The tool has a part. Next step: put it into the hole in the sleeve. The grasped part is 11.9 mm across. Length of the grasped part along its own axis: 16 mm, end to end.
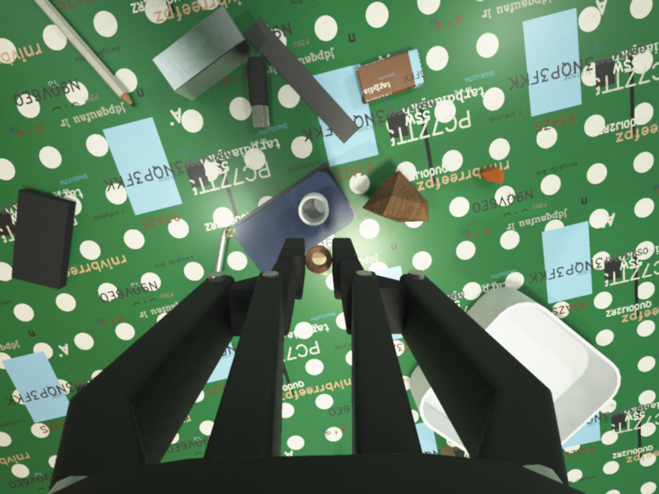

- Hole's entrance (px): [313, 210]
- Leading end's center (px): [319, 257]
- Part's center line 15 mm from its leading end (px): [318, 259]
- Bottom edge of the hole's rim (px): [313, 222]
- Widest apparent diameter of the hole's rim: 25 px
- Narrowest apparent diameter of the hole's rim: 24 px
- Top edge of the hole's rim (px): [313, 198]
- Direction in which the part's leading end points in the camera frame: [-0.01, -0.05, 1.00]
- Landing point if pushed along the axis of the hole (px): [319, 252]
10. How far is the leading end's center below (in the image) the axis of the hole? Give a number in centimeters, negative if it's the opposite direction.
2.1
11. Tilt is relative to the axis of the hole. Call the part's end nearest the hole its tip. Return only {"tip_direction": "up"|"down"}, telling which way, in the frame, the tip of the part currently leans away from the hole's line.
{"tip_direction": "down"}
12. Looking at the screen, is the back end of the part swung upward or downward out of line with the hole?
upward
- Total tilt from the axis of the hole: 11°
